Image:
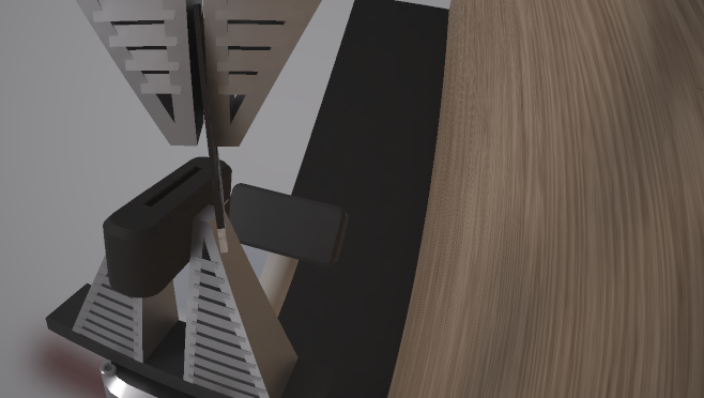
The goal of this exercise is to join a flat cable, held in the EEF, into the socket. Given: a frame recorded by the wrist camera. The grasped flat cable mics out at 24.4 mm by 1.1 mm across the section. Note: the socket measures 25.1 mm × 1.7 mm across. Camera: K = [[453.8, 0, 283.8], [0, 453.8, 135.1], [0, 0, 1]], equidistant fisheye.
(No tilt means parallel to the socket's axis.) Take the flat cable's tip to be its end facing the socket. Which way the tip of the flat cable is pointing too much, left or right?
It points too much to the right.
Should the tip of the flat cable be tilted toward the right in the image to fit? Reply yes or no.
no
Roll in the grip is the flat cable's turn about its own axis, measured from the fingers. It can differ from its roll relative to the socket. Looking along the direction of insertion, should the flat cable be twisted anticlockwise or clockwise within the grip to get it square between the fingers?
clockwise
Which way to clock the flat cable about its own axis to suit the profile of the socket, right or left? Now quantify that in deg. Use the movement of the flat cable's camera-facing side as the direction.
left, 26.5 deg
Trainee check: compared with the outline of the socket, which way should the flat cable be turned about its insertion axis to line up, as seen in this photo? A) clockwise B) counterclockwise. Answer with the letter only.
A
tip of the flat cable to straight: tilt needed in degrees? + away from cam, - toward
+2.8°
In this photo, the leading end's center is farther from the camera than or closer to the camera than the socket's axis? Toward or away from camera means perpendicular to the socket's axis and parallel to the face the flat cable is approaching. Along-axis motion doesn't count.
closer
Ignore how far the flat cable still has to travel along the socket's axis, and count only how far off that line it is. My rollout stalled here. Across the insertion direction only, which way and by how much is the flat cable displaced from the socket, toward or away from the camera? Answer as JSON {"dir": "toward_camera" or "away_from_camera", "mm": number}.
{"dir": "toward_camera", "mm": 31.7}
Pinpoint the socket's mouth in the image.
(175, 183)
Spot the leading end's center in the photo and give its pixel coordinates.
(221, 215)
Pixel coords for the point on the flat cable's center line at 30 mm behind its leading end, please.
(201, 36)
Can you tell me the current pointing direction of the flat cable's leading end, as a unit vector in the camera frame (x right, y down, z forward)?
[0.06, 0.95, 0.30]
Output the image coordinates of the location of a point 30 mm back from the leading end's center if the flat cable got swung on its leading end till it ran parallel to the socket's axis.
(232, 36)
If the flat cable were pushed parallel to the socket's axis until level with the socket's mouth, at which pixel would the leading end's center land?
(219, 260)
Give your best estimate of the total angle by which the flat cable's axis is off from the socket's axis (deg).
9.3 deg
